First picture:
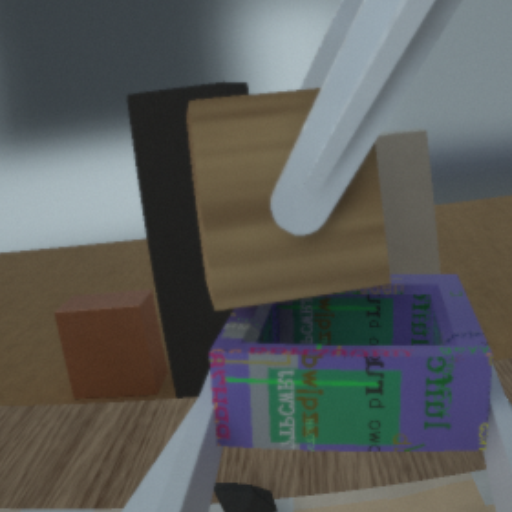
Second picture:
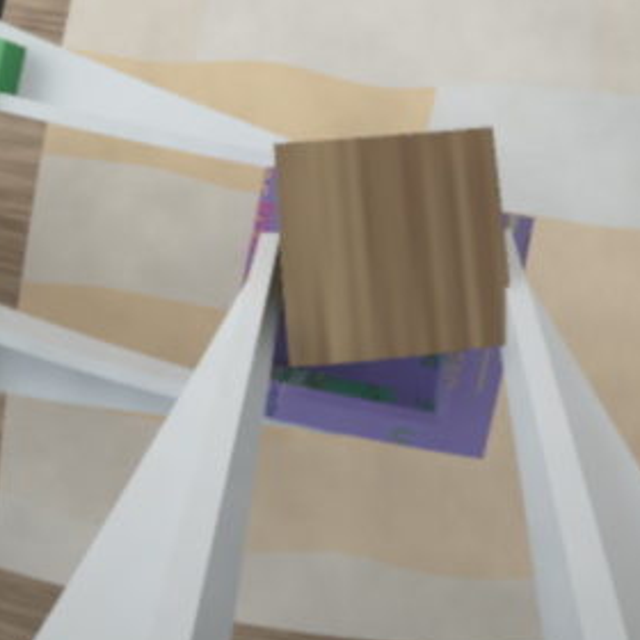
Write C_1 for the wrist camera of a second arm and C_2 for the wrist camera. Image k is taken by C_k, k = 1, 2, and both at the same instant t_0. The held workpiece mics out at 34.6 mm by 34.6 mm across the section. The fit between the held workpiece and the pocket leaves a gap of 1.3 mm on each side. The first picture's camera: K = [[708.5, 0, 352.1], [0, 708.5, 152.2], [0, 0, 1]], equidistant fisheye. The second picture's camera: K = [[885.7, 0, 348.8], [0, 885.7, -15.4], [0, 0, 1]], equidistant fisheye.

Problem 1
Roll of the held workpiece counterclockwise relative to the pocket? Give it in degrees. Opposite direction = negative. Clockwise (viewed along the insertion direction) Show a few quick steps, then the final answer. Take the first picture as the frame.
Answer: Across its leading end, its midline runs from [210, 295] to [367, 272]
Matched to the pocket, that would run from [212, 291] to [370, 275]
So it's rolled about 16° counterclockwise
Answer: 16
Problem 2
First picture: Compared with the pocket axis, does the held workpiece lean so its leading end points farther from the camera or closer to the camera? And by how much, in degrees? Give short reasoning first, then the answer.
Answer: If it were straight, the held workpiece would be seen about 74° from end-on
It's seen about 80° from end-on
Its back end leans 80 - 74 = 6° farther from the camera, so its leading end points closer to the camera
Answer: closer, 6°
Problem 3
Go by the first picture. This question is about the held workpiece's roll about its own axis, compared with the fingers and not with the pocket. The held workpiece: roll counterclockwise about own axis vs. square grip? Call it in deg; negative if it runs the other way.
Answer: 5
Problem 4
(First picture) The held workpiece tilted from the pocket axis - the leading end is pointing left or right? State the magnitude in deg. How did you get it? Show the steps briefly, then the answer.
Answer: Leading end at [290, 284]
30 mm back along its center line: [273, 145]
If it were straight, that would be at [288, 144]
The difference has a component of 16.2 px left
At about 4.74 px/mm, that's 16.2 / 4.74 = 3.4 mm
Its back end leans asin(3.4 / 30) = 7° that way, so its leading end points right
Answer: right, 7°
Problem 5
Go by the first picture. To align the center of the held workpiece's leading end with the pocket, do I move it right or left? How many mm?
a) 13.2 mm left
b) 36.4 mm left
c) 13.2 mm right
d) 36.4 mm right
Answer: c
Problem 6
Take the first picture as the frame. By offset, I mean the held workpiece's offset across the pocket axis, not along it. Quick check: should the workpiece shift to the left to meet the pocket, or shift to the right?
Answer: It should shift to the right.
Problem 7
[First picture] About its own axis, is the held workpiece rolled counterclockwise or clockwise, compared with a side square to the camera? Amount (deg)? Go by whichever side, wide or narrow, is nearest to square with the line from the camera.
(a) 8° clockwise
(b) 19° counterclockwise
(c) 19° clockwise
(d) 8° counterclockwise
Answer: d
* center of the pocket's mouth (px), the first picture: [351, 310]
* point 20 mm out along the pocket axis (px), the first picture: [352, 220]
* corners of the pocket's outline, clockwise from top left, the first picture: [276, 285], [430, 286], [446, 341], [252, 339]
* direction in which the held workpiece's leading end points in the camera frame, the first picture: [0.11, 0.99, 0.00]
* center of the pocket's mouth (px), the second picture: [364, 313]
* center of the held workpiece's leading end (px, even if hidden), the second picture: [373, 252]
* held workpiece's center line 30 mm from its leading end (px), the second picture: [388, 247]
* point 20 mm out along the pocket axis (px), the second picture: [359, 328]
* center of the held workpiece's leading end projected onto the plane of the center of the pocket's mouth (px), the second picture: [374, 250]
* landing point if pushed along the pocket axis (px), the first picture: [290, 310]
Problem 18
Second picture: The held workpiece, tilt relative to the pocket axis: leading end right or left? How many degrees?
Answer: left, 7°
